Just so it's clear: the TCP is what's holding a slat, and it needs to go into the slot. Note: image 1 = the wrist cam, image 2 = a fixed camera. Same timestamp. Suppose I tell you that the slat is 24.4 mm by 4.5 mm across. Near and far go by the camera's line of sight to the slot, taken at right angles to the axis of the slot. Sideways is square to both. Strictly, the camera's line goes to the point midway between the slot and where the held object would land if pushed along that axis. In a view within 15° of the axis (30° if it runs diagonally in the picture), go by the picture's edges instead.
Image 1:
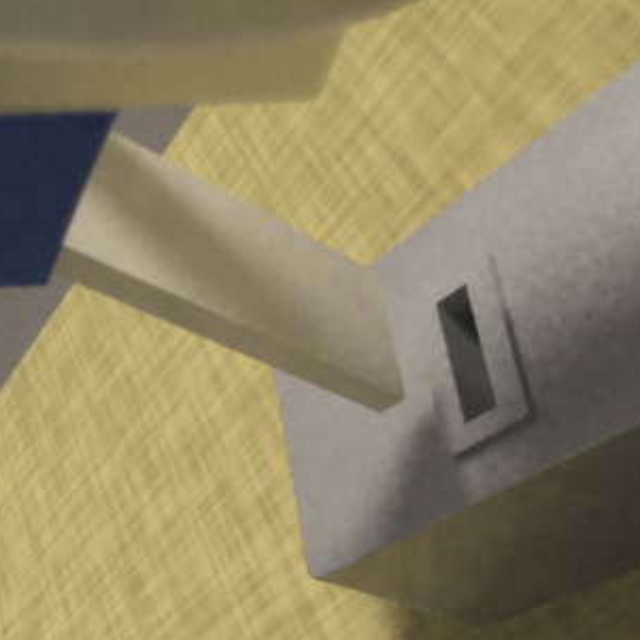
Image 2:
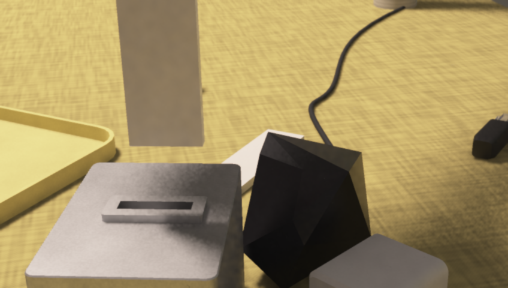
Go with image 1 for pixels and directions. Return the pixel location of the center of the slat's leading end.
(380, 342)
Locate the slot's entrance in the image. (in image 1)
(465, 353)
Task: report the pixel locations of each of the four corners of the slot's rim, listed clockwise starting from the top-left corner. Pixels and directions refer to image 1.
(435, 303), (465, 283), (497, 406), (464, 424)
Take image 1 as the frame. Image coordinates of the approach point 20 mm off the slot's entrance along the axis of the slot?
(391, 316)
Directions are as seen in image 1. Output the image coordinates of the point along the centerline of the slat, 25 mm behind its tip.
(272, 290)
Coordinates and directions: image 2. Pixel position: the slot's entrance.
(155, 205)
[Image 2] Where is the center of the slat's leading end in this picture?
(167, 144)
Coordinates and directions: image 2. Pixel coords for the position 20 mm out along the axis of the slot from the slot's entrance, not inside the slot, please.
(150, 151)
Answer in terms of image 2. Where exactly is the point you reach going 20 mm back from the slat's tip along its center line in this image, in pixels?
(163, 86)
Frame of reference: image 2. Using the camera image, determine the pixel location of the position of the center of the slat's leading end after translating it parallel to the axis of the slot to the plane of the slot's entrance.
(171, 206)
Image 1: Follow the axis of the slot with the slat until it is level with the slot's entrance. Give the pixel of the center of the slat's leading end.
(467, 384)
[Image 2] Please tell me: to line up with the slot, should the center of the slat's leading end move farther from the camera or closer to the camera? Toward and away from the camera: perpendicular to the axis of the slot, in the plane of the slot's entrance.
farther
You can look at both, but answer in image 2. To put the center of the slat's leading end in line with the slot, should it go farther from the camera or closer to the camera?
farther
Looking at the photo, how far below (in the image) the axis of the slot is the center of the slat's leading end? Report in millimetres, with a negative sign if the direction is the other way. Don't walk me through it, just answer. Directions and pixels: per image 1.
4
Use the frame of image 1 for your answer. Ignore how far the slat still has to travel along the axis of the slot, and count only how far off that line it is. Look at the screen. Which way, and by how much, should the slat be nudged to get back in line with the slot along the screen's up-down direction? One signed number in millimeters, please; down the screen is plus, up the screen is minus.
-4 mm
